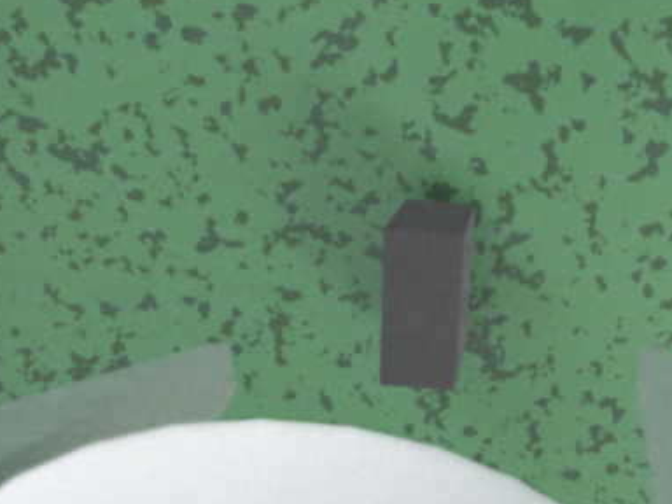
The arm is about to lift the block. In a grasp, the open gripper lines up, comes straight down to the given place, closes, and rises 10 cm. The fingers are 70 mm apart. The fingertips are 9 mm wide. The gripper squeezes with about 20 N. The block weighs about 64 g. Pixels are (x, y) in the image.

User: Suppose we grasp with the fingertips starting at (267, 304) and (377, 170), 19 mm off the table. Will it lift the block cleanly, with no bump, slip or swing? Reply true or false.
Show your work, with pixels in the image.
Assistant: Way in: clear.
Between the pads: nothing. They close 10 mm to the side of it.
Answer: false
